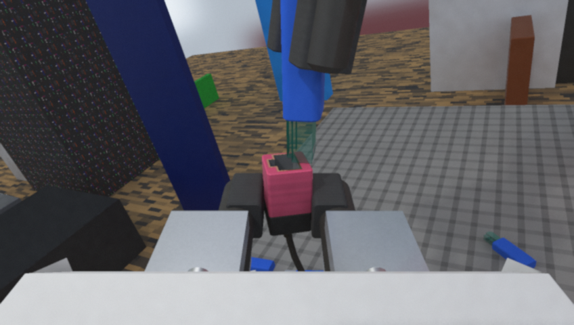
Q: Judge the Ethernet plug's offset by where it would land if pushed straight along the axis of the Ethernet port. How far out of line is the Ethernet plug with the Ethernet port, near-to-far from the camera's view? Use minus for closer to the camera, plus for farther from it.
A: +4.0 mm

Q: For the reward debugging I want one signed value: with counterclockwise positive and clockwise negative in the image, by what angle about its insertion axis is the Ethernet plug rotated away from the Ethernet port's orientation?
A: -21°

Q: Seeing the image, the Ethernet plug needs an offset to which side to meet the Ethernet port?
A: The left

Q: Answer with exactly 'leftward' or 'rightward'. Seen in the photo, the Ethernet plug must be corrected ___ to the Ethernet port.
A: leftward
